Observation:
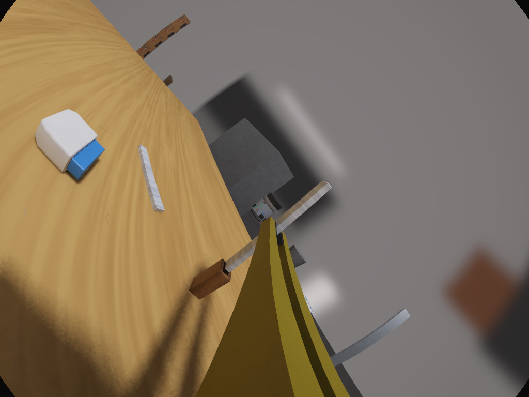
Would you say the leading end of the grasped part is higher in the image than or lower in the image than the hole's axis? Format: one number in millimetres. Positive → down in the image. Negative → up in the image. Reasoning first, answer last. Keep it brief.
Tip at [227, 267], hole at [226, 269]
Gap along the axis ≈ 1.2 mm
Pushed straight in, it lands at [225, 268]
Its miss has a component of 1.3 px up in the image
Scale that way ≈ 1.75 px/mm
Offset = 1.3 / 1.75 = 0.7 mm
Final answer: -0.7

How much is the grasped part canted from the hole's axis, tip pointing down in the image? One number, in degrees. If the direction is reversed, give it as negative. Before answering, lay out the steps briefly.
Tip at [227, 267]
50 mm back along its center line: [296, 210]
If it were straight, that would be at [300, 216]
The difference has a component of 6.8 px up in the image
At about 1.9 px/mm, that's 6.8 / 1.9 = 3.6 mm
Its rear end leans asin(3.6 / 50) = 4° that way, so its tip points down in the image
Final answer: 4

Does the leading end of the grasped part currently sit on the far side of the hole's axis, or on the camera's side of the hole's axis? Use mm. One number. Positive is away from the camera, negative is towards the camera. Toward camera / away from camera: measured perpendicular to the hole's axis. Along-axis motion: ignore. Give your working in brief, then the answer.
Tip at [227, 267], hole at [226, 269]
Gap along the axis ≈ 1.2 mm
Pushed straight in, it lands at [225, 268]
Its miss has a component of 0.0 px away from the camera
Scale that way ≈ 0.74 px/mm
Offset = 0.0 / 0.74 = 0.0 mm
Final answer: 0.0
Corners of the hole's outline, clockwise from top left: [224, 262], [229, 267], [228, 276], [222, 271]
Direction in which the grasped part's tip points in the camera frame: [-0.75, 0.65, 0.08]
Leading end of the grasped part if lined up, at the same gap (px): [228, 268]
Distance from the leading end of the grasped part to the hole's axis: 0.8 mm
